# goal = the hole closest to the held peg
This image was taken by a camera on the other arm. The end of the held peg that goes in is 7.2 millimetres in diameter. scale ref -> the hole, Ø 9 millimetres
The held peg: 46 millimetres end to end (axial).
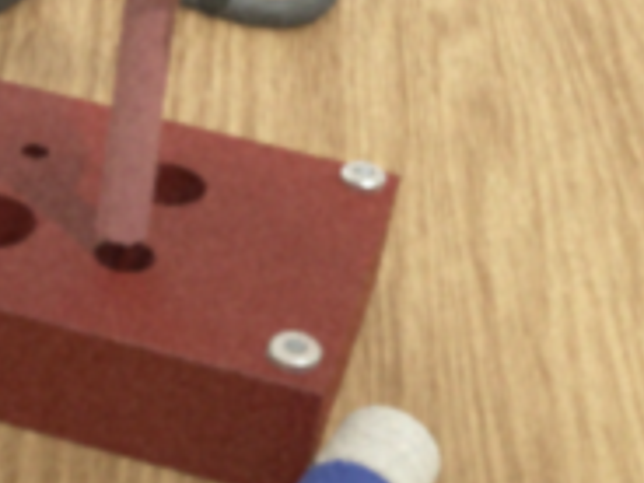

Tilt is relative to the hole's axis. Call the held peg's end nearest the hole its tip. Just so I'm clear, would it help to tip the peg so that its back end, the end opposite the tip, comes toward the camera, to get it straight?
Yes
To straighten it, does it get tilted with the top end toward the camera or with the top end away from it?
Top toward
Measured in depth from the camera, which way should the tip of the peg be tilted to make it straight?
Away from the camera
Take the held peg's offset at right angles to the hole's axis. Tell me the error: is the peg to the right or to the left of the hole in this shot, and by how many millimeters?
To the left, 0.8 millimeters
